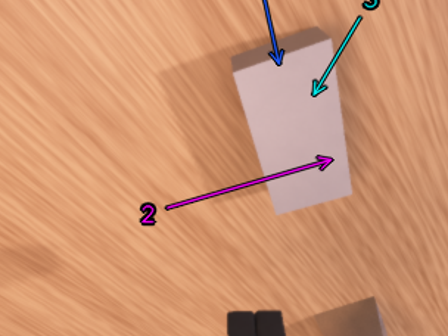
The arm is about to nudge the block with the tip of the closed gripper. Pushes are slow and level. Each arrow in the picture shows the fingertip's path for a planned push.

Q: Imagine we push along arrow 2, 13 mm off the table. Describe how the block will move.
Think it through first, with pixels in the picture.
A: The push goes from [167, 207] to [331, 159].
In the picture, it goes mostly right.
The center of mass is at [294, 129].
The push's line passes below the center of mass.
Pushing right, below the center of mass, turns it counterclockwise.
Answer: It slides, and turns counterclockwise by about 55° (seen from above).
